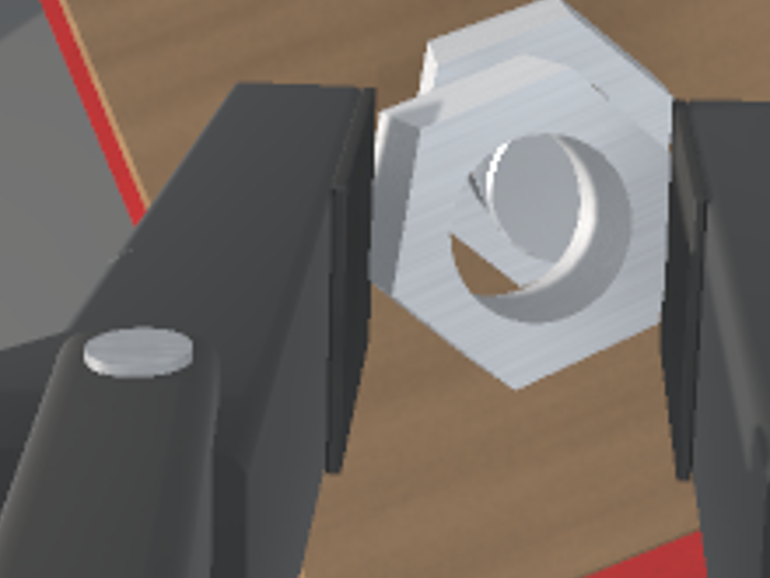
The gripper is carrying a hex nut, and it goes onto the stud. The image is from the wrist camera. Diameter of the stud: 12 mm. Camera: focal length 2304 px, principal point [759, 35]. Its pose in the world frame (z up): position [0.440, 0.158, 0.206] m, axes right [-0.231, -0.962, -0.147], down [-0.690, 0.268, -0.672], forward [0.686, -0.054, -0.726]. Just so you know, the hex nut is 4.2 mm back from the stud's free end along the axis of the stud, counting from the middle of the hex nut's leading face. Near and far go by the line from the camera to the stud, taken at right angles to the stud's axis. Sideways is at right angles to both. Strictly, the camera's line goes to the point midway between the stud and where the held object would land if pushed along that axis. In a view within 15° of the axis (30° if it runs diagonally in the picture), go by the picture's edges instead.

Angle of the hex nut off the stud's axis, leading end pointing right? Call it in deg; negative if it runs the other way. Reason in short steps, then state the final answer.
Leading end at [495, 206]
10 mm back along its center line: [541, 228]
If it were straight, that would be at [510, 243]
The difference has a component of 34.9 px right
At about 14.94 px/mm, that's 34.9 / 14.94 = 2.3 mm
Its rear end leans asin(2.3 / 10) = 13° that way, so its leading end points left
Final answer: -13
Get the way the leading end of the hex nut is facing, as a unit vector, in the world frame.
[0.77, 0.33, -0.54]
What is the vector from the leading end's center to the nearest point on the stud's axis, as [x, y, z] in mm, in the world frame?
[-0.3, -5.3, -1.5]
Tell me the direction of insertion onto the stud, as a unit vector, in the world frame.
[0.83, 0.10, -0.55]
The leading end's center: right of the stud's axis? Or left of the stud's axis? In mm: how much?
Left, 5.1 mm
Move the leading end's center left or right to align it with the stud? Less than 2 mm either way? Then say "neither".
Right
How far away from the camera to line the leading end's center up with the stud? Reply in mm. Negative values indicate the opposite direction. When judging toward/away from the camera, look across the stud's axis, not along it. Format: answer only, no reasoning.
2.2
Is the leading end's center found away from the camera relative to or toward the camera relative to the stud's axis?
Toward
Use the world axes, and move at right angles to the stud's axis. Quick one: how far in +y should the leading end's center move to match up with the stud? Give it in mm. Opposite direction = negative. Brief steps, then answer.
Move right ≈ 5.1 mm, along [0.16, -0.99, 0.06]
Move away from the camera ≈ 2.2 mm, along [-0.53, -0.14, -0.84]
y: 5.1 × -0.99 + 2.2 × -0.14 = -5.4 mm
Final answer: -5.4
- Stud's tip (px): [565, 188]
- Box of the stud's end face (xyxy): [487, 112, 641, 263]
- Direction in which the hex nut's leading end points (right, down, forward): [-0.42, -0.08, 0.91]
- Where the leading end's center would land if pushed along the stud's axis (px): [489, 191]
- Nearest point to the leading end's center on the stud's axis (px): [572, 202]
